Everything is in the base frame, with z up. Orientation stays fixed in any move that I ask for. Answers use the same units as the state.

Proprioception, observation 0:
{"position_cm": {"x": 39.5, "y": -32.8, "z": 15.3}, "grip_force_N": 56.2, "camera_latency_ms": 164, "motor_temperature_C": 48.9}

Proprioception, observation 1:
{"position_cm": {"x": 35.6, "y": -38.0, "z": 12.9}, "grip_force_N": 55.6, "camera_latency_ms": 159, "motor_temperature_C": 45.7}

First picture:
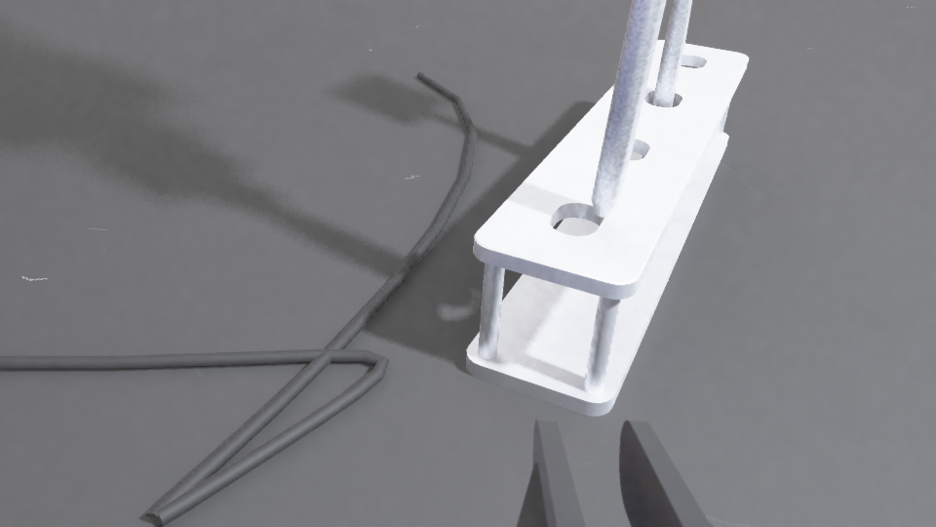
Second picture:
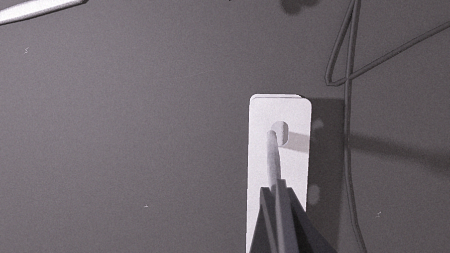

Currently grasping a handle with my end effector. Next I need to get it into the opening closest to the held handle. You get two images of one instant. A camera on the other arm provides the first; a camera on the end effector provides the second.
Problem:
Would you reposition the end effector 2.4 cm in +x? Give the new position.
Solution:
{"x": 38.0, "y": -38.0, "z": 12.9}
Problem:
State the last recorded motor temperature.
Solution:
45.7 C
